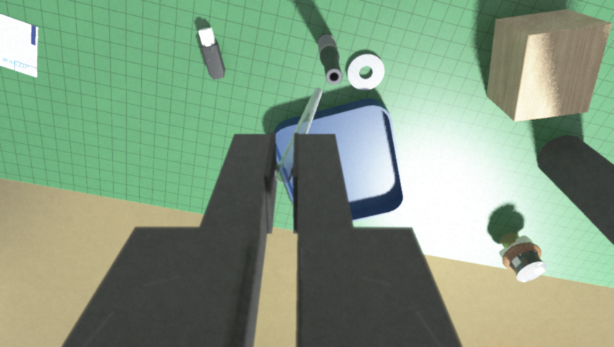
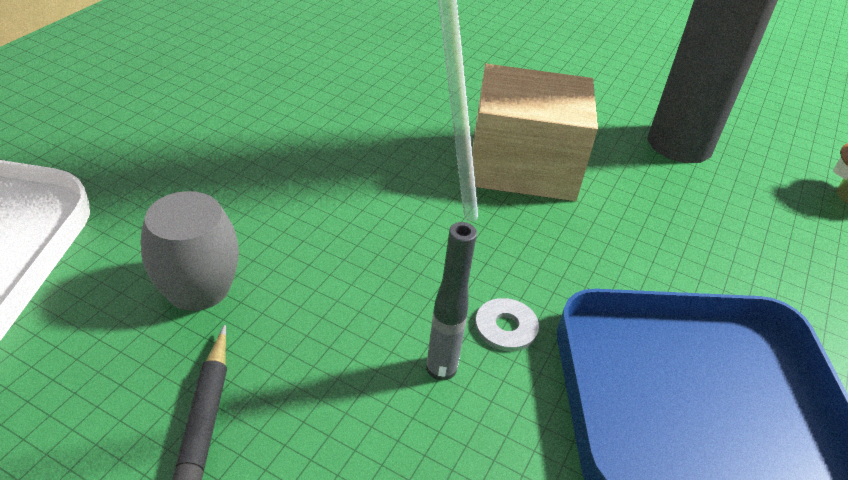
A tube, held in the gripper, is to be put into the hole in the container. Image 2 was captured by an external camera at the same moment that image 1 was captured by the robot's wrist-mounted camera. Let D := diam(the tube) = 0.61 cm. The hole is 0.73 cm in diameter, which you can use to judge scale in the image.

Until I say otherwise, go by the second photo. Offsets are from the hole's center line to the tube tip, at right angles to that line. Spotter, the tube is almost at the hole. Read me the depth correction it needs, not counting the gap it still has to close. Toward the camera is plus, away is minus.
-13.4 mm
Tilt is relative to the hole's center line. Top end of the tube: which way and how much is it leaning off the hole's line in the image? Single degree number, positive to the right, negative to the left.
-11°
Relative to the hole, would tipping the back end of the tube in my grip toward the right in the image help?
Yes
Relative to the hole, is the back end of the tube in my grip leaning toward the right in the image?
No
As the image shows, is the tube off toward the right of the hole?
Yes
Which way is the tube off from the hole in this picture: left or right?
right
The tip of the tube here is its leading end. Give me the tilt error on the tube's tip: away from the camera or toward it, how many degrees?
Away from the camera, 6°
